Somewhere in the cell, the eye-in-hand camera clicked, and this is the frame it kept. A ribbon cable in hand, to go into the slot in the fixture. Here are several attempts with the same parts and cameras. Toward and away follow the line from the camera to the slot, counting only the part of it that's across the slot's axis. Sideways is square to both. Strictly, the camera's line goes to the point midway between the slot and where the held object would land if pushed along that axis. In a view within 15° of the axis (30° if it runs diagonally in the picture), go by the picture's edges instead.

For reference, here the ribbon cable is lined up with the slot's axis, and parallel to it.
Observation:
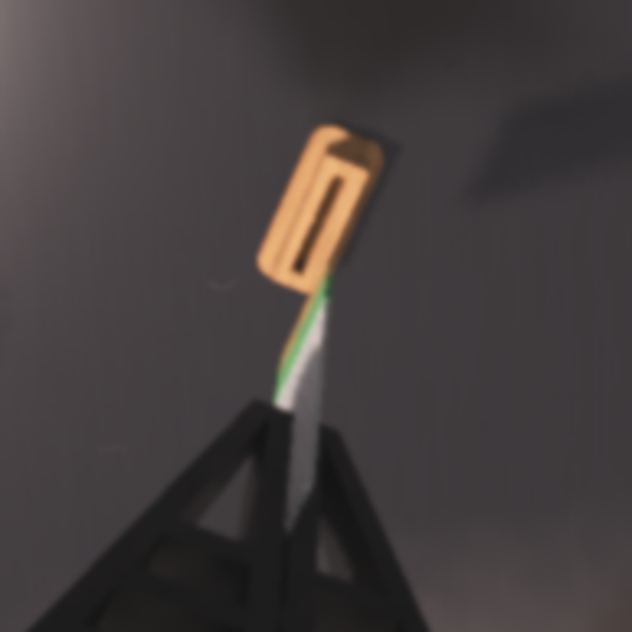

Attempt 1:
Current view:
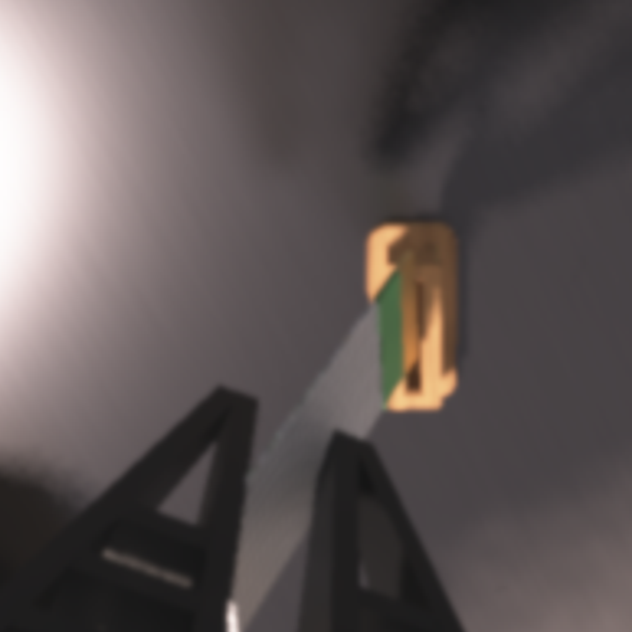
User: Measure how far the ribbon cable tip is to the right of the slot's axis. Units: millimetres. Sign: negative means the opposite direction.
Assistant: 0
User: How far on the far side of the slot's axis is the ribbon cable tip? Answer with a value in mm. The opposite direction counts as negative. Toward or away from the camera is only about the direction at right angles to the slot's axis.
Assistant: -5
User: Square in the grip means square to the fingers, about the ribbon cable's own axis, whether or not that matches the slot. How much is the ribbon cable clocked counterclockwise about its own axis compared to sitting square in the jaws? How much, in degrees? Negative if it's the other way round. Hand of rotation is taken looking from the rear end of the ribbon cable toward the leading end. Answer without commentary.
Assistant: 27
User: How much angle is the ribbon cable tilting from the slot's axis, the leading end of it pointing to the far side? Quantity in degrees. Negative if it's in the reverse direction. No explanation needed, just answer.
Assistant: -3
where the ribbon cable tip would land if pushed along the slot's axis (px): (412, 301)

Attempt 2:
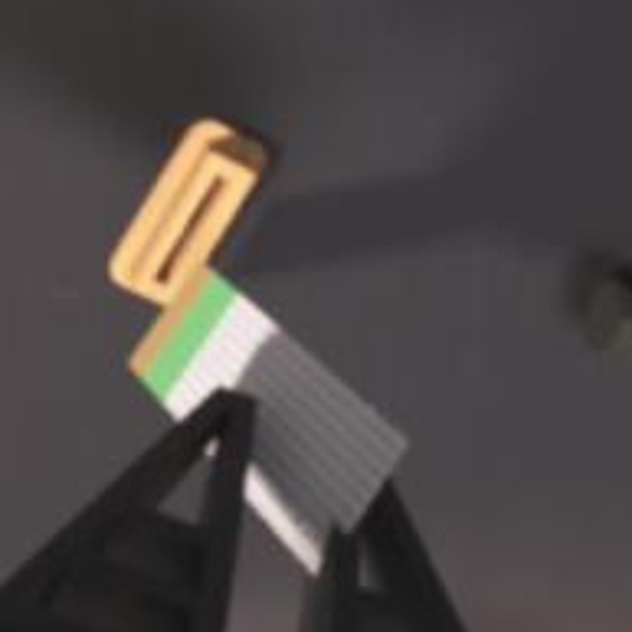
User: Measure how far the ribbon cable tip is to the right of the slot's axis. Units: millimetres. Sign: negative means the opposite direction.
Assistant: -4
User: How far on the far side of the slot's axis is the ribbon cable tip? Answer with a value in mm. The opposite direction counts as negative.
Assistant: 5
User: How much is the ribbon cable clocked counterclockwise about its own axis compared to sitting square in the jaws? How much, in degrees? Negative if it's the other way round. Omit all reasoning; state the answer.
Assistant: -14
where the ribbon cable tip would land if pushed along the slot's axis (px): (162, 281)

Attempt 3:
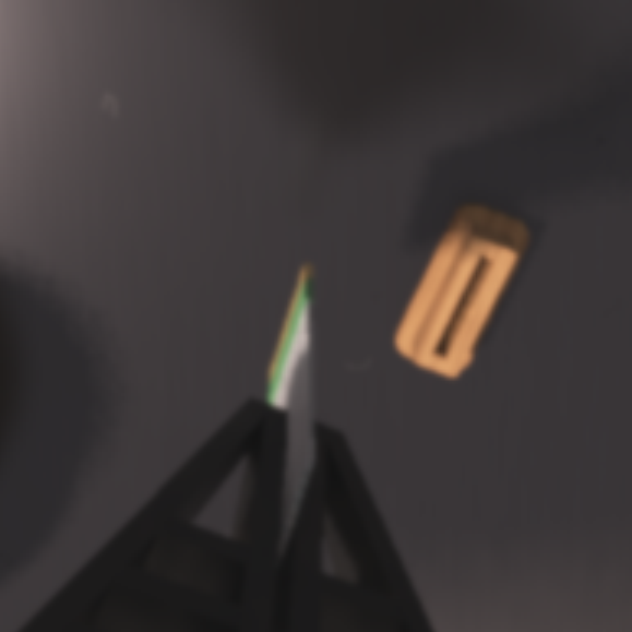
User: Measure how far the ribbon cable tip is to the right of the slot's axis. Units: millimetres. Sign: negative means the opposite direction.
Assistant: -20
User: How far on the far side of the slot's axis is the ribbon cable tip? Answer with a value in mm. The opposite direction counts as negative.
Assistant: -6
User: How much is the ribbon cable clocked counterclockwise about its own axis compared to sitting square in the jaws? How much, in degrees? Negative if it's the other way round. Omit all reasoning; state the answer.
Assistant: 6
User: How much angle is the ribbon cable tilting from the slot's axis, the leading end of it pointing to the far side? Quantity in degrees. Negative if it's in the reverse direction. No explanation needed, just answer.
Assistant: 3
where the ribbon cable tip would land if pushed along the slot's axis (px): (299, 261)

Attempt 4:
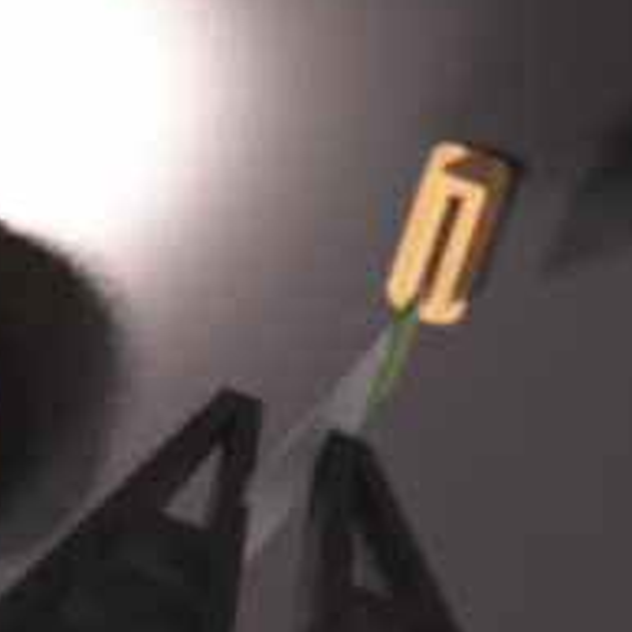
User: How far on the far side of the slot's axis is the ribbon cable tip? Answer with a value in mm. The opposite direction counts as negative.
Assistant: 4
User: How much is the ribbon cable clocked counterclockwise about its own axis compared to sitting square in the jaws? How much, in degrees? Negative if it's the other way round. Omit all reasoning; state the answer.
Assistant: 6
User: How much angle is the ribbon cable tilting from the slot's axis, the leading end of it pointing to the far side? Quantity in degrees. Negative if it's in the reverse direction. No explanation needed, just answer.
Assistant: -4
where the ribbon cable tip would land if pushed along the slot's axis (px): (435, 282)

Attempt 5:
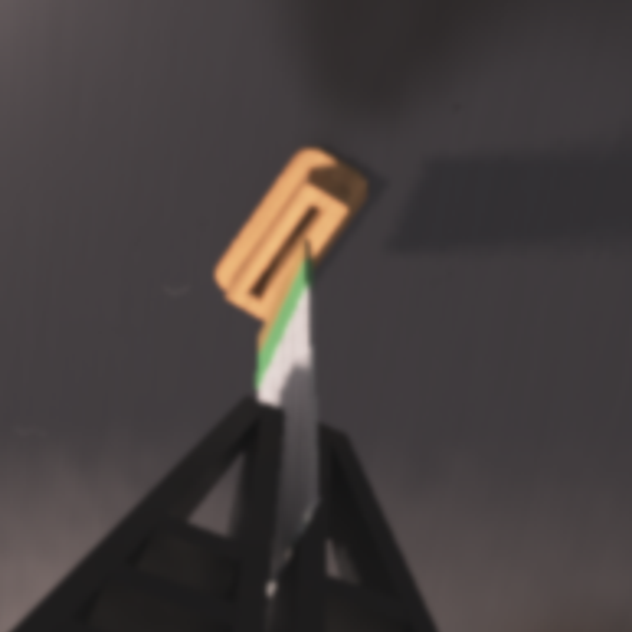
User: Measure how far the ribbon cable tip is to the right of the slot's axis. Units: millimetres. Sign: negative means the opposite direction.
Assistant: 1
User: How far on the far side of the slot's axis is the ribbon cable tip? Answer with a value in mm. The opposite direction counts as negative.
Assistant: -2
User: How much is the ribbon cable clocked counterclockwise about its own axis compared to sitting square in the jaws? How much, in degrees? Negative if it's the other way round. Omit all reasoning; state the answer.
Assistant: 0
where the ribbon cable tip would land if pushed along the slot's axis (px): (296, 240)
